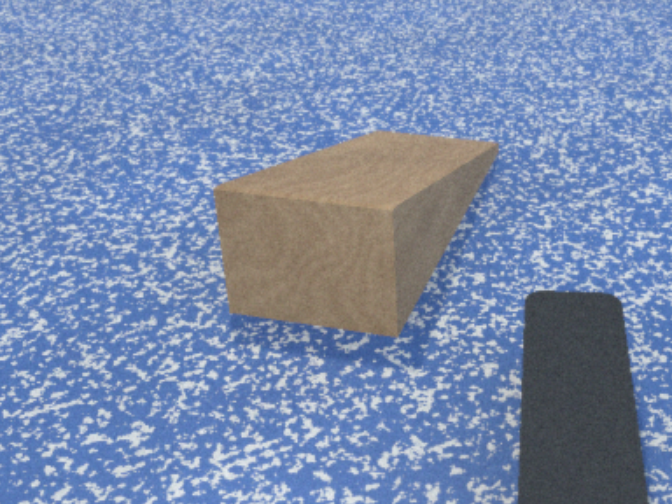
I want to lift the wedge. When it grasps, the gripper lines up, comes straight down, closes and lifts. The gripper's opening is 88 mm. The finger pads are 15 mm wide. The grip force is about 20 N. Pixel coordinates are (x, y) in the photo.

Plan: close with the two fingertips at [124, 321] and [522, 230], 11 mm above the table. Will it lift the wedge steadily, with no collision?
No
